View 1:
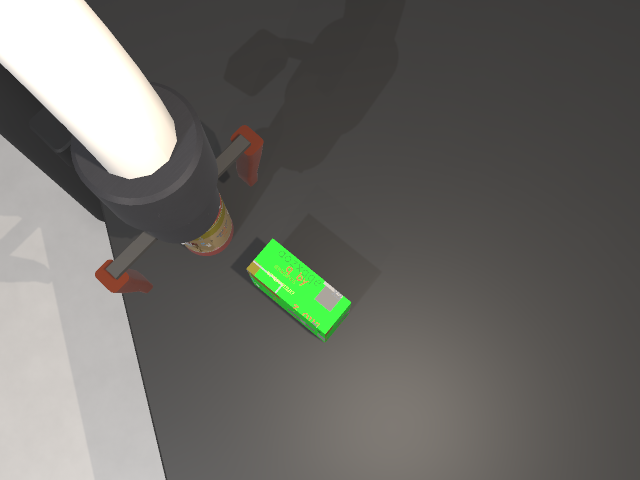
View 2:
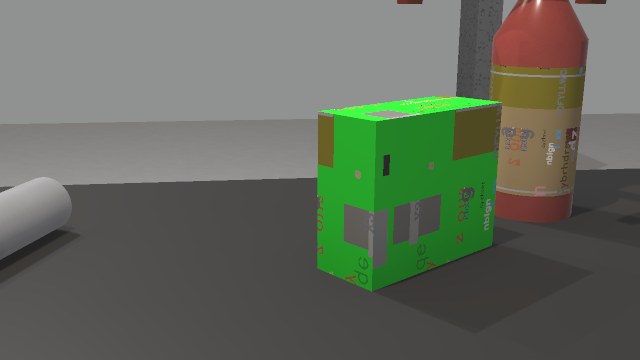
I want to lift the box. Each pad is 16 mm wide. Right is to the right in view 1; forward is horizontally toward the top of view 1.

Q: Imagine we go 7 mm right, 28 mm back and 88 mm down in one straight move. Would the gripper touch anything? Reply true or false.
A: false
